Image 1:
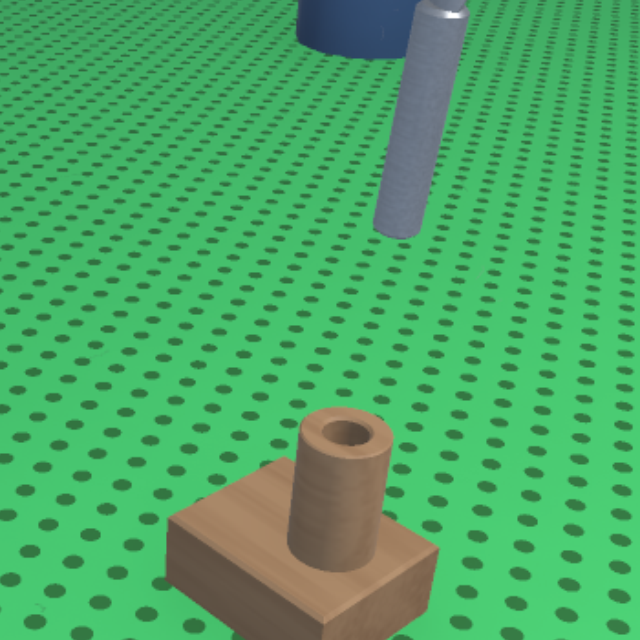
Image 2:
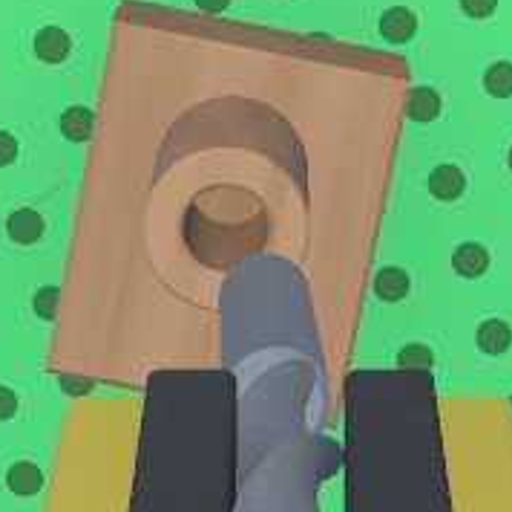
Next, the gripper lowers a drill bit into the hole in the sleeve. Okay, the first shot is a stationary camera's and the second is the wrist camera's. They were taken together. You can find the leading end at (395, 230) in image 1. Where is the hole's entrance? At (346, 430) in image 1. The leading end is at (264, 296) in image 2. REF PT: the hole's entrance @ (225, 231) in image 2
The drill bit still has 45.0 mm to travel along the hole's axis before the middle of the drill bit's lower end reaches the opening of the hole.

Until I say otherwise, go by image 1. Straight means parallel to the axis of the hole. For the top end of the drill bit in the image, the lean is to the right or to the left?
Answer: right
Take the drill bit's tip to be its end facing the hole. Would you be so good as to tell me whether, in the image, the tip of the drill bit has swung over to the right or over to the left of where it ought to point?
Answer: It has swung 3.3° over to the left.
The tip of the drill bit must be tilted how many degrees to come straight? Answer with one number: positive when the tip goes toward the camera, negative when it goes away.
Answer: +3.7°
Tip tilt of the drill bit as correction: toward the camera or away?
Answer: As correction, the tip should be tilted 3.7° toward the camera.
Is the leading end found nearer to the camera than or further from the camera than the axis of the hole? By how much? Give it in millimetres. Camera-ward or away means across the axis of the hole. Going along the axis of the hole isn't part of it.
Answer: Nearer, 6.8 mm
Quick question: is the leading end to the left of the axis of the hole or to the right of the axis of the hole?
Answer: Right
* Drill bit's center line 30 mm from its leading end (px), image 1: (433, 54)
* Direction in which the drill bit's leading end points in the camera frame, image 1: [-0.06, 0.79, 0.61]
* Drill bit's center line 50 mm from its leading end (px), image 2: (282, 452)
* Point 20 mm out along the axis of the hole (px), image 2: (219, 283)
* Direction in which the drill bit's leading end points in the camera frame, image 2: [-0.04, -0.07, 1.00]
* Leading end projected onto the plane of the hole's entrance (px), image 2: (269, 175)
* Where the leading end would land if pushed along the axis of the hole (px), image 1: (362, 452)
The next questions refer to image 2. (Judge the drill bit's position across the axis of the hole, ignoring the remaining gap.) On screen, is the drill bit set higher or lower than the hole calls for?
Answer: higher
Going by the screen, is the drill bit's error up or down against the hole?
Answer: The error is up on the screen.
